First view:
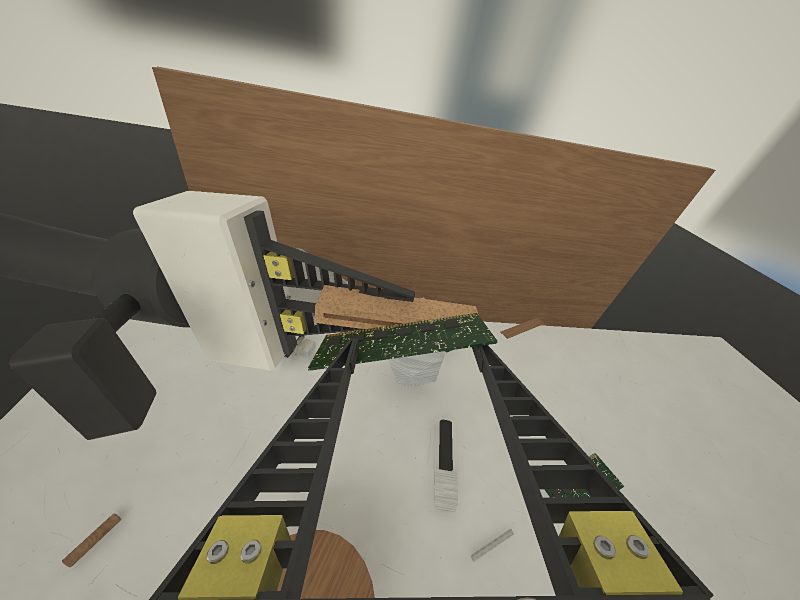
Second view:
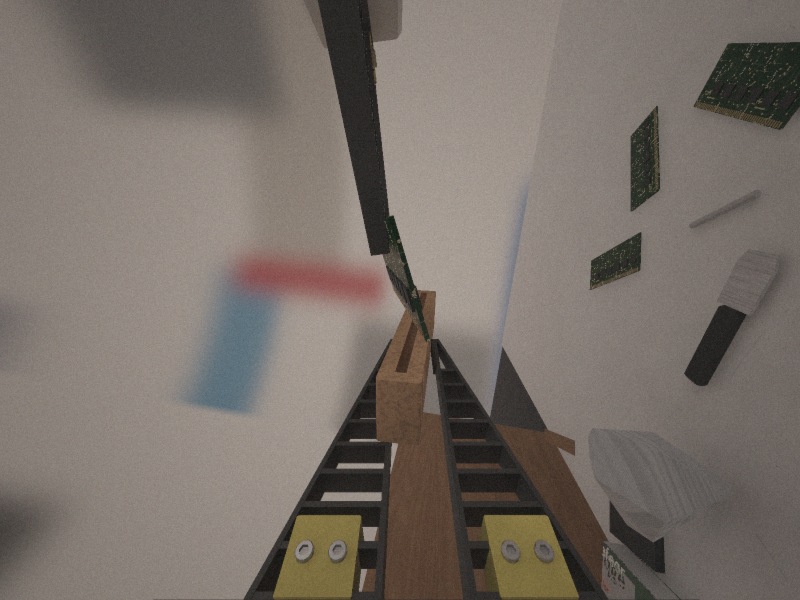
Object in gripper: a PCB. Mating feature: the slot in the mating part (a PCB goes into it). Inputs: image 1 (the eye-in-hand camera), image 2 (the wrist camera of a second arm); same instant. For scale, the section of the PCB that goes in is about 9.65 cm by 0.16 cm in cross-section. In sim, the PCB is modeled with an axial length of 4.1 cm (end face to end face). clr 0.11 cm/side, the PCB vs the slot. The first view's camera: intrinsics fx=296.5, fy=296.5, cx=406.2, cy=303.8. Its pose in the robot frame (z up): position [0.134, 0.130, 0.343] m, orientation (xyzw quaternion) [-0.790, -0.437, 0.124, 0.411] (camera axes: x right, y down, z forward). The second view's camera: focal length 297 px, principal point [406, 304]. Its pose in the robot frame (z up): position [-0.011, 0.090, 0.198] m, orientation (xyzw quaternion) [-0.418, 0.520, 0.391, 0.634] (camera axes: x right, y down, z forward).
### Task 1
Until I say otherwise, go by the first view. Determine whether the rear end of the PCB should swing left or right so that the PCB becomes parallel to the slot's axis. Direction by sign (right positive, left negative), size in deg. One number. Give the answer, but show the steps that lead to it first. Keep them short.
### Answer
Leading end at [401, 324]
30 mm back along its center line: [401, 346]
If it were straight, that would be at [399, 359]
The difference has a component of 1.6 px right
At about 1.83 px/mm, that's 1.6 / 1.83 = 0.9 mm
Its rear end leans asin(0.9 / 30) = 2° that way, so its leading end points left
So: -2

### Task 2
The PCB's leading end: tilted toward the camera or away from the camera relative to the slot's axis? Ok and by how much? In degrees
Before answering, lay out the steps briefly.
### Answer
Leading end at [401, 324]
30 mm back along its center line: [401, 346]
If it were straight, that would be at [399, 359]
The difference has a component of 12.0 px toward the camera
At about 1.3 px/mm, that's 12.0 / 1.3 = 9.2 mm
Its rear end leans asin(9.2 / 30) = 18° that way, so its leading end points away from the camera
So: Away, 18°

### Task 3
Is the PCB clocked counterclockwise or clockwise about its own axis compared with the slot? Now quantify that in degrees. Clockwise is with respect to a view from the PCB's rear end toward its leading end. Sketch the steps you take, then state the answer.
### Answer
Across its leading end, its midline runs from [330, 335] to [472, 314]
Matched to the slot, that would run from [328, 315] to [471, 334]
So it's rolled about 17° counterclockwise
So: Counterclockwise, 17°

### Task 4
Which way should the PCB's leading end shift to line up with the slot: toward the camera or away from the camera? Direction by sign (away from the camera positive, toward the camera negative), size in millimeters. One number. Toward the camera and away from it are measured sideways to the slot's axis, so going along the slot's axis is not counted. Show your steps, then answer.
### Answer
The first view: leading end at [401, 324], slot at [399, 325]
The second view: leading end at [406, 307], slot at [416, 319]
Let g be the gap along the axis, d the offset away from the first view's camera, and s the offset to the right in the first view
s ≈ 1.4 mm
In the first view it looks -0.3 mm out along the axis: 0.65 g + 0.76 d = -0.3
In the second view it looks 5.7 mm out along the axis: 0.93 g + 0.36 s = 5.7
Solving: g = 5.6 mm, d = -5.2 mm
So: 5.2

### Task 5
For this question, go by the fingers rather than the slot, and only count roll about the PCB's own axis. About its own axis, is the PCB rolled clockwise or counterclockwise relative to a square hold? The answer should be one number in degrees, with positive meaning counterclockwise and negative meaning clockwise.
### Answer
8

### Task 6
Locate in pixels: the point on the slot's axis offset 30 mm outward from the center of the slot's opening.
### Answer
[397, 358]

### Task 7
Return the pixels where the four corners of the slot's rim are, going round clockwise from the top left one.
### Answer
[324, 312], [471, 332], [470, 336], [324, 317]

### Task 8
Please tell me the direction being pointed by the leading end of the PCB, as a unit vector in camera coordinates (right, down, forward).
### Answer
[-0.03, -0.31, 0.95]

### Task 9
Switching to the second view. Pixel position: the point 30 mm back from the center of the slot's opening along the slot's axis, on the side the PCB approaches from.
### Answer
[418, 257]

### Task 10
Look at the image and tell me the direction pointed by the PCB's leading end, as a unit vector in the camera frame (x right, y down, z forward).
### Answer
[0.28, 0.92, 0.26]

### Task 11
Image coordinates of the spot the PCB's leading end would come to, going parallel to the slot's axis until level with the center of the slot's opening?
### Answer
[406, 318]

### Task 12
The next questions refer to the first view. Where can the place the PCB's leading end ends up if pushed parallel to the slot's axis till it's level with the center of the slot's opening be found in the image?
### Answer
[401, 319]
